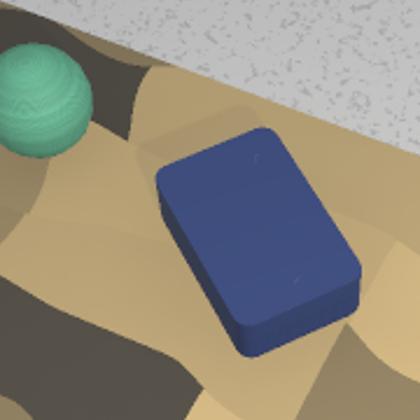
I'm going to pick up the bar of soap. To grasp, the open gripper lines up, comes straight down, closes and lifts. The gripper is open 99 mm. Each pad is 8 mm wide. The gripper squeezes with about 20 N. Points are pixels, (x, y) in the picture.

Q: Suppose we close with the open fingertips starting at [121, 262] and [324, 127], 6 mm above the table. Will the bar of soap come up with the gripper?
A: Yes
